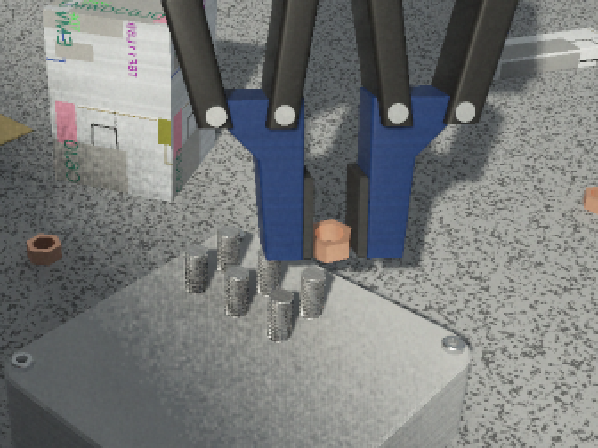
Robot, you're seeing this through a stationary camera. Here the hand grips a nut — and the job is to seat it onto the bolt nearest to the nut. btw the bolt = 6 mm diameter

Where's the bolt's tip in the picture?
(313, 273)
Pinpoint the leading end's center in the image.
(329, 249)
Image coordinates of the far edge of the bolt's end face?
(313, 266)
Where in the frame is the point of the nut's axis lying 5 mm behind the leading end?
(329, 233)
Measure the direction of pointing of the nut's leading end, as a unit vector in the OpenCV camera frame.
[0.06, 0.84, 0.54]
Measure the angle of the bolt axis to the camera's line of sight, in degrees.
55
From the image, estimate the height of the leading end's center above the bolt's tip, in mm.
6.9
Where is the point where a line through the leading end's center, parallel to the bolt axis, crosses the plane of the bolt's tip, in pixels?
(327, 273)
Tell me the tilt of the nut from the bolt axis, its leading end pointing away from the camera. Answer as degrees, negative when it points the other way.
4
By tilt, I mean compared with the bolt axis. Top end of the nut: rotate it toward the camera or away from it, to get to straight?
Away
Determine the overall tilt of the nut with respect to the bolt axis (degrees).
5
